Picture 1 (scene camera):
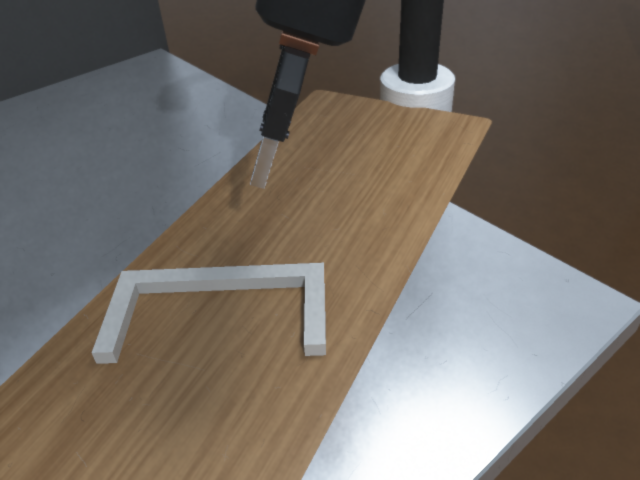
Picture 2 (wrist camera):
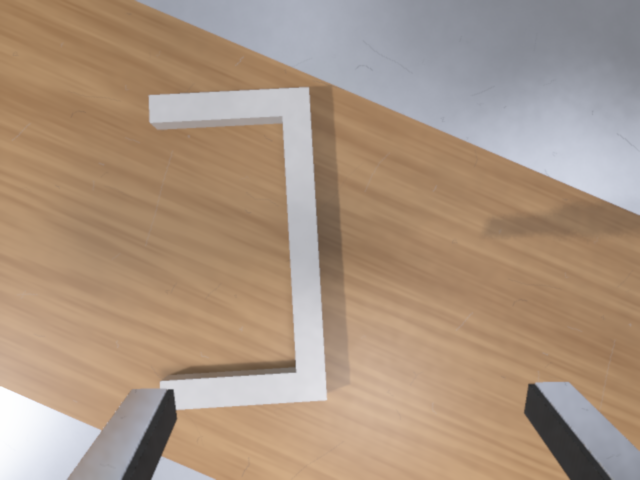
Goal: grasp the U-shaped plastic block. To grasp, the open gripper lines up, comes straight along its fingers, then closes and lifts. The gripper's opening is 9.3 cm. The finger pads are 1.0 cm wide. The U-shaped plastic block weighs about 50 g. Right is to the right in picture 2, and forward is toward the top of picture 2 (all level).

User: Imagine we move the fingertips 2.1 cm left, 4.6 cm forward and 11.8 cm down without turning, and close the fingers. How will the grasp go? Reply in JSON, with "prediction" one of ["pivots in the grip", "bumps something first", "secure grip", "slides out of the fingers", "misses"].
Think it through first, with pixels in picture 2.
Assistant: Open fingertips: (206, 245) and (378, 244)
Their height above the table: 0.6 cm
Way in: clear.
The fingers overlap it by 0.8 cm from their tips.
Width at the pads: 1.5 cm
Once gripped, the pads press on it head-on.
Weight: about 50 g
Center of mass: (267, 244)
The pads can hold that.
Answer: {"prediction": "secure grip"}

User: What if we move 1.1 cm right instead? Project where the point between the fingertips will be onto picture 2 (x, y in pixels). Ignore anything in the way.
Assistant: (392, 400)

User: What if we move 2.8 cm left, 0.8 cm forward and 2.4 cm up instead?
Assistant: (227, 396)

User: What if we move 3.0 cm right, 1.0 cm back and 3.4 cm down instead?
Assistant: (431, 398)
